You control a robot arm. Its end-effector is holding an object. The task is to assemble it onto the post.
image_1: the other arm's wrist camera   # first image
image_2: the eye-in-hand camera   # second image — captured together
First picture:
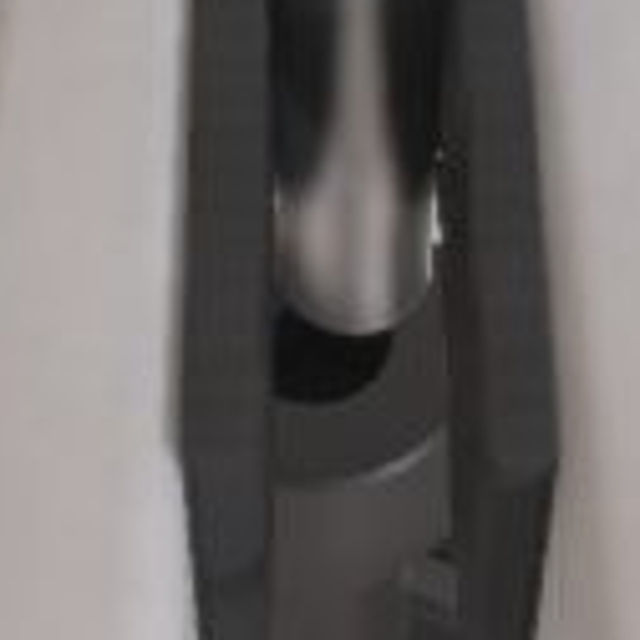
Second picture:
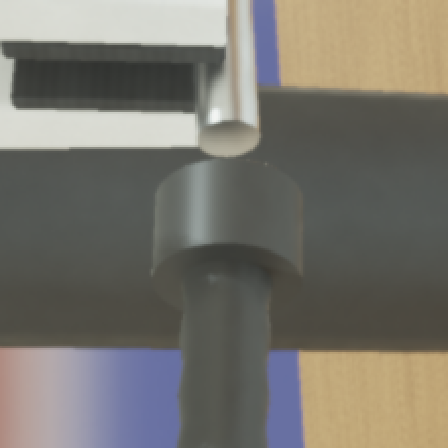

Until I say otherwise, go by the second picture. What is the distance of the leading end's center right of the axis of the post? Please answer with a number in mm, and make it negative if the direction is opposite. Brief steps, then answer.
Leading end at (229, 198), post at (227, 138)
Gap along the axis ≈ 5.8 mm
Pushed straight on, it lands at (226, 148)
Its miss has a component of 1.7 px left
Scale that way ≈ 10.26 px/mm
Offset = 1.7 / 10.26 = 0.2 mm
Final answer: -0.2
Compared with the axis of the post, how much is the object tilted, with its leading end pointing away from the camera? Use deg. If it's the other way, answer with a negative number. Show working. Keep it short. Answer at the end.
If it were straight, the object would be seen about 58° from end-on
It's seen about 57° from end-on
Its tail end leans 58 - 57 = 1° closer to the camera, so its leading end points farther from the camera
Final answer: 1
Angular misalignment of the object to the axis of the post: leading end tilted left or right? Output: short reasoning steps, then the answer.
Leading end at (229, 198)
20 mm back along its center line: (224, 385)
If it were straight, that would be at (238, 386)
The difference has a component of 14.6 px left
At about 10.9 px/mm, that's 14.6 / 10.9 = 1.3 mm
Its tail end leans asin(1.3 / 20) = 4° that way, so its leading end points right
Final answer: right
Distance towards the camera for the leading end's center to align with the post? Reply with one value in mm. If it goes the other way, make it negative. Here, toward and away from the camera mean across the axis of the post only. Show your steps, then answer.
The second picture: leading end at (229, 198), post at (227, 138)
The first picture: leading end at (313, 335), post at (354, 265)
Let g be the gap along the axis, d the offset away from the second picture's camera, and s the offset to the right in the second picture
s ≈ -0.2 mm
In the second picture it looks 5.7 mm out along the axis: 0.83 g + 0.56 d = 5.7
In the first picture it looks -1.7 mm across the axis (right is positive): -1.0 d + 0.02 s = -1.7
Solving: g = 5.7 mm, d = 1.7 mm
Final answer: 1.7
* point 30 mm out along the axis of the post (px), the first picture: (352, 562)
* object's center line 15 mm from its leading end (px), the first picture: (321, 506)
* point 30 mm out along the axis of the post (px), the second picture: (242, 421)
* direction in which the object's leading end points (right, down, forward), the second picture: [0.04, -0.93, 0.37]
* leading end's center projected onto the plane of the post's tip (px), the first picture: (312, 268)
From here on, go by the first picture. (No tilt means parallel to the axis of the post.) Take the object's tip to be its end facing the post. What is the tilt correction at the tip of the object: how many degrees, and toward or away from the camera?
4° toward the camera
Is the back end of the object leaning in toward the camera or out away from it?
toward
